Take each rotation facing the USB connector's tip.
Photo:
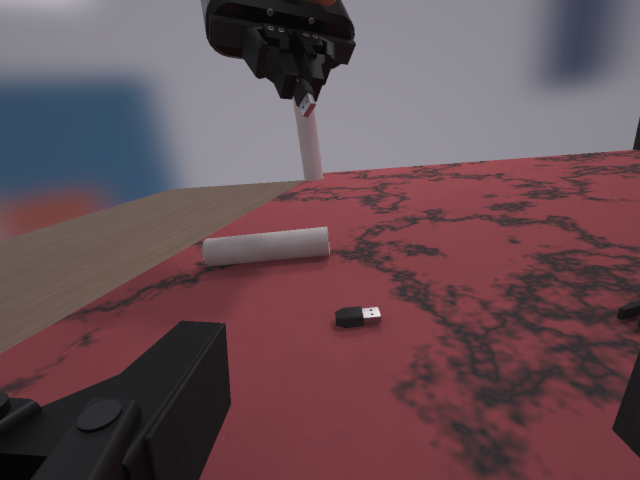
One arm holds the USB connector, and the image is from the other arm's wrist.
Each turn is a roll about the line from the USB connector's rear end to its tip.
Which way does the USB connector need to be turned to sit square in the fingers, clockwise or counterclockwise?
Counterclockwise

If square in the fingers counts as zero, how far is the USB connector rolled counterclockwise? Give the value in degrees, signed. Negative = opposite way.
-17.5
